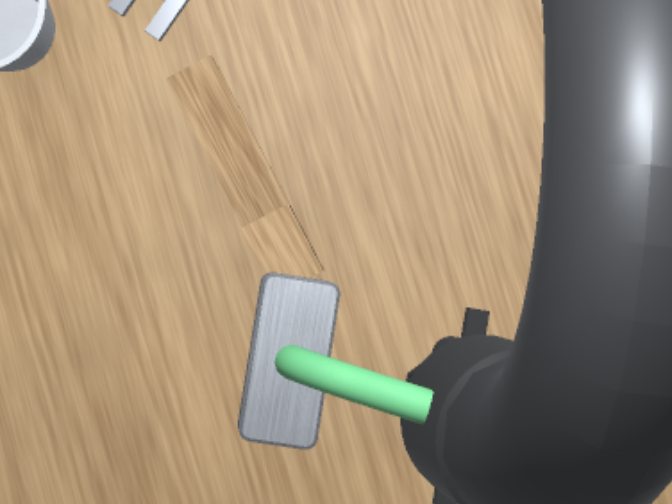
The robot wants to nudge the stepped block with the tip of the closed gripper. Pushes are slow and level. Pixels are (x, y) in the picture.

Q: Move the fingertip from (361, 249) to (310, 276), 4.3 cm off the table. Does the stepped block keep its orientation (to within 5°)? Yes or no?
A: No
